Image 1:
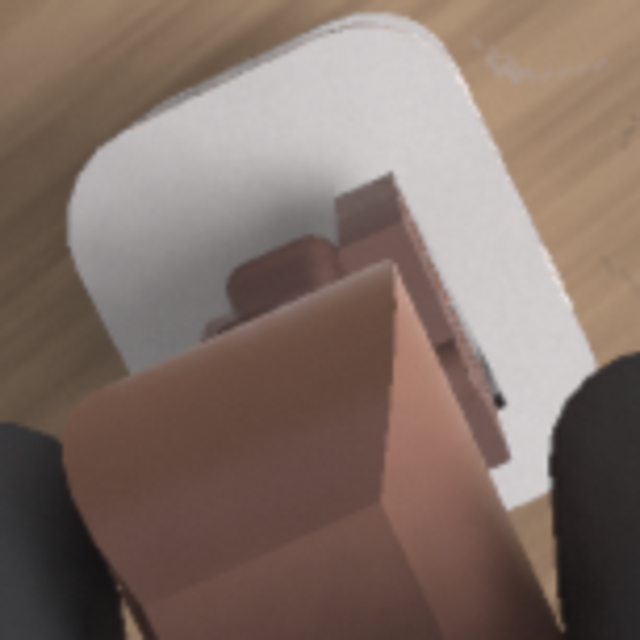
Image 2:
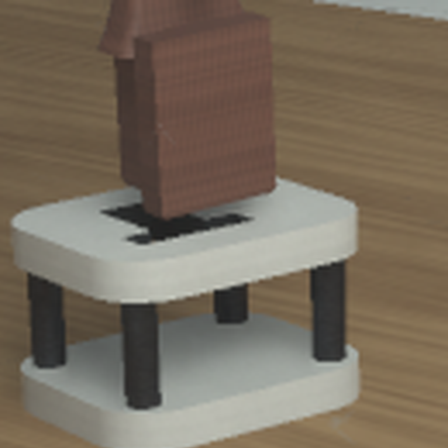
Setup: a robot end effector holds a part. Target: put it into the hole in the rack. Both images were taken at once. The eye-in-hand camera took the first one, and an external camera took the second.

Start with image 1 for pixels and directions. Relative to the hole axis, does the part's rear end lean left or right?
Right

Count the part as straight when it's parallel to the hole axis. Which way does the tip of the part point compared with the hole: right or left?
Left

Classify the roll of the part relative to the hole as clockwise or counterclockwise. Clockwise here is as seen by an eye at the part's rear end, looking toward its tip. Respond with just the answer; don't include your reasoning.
Clockwise

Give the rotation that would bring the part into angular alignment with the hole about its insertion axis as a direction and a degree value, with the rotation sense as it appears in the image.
anticlockwise 1.6 deg

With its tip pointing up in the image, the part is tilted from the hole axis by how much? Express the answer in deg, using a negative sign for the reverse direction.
1.0

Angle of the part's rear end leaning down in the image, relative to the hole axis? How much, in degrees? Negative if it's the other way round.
1.0

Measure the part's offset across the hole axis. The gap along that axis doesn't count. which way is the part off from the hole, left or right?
left

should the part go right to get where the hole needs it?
yes

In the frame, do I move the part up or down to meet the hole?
down

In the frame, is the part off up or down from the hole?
up
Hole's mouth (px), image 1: (357, 354)
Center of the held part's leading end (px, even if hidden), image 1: (334, 320)
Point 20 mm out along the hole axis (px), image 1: (350, 414)
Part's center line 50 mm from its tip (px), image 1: (336, 513)
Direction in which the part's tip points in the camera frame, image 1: [-0.05, -0.12, 0.99]
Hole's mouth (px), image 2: (160, 219)
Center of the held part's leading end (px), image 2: (183, 191)
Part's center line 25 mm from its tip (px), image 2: (174, 12)
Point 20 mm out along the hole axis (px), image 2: (154, 75)
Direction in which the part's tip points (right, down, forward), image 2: [0.06, 0.88, 0.47]
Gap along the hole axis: 3.1 mm
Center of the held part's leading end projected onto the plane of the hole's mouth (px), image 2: (184, 213)
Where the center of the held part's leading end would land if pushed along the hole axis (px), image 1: (335, 313)
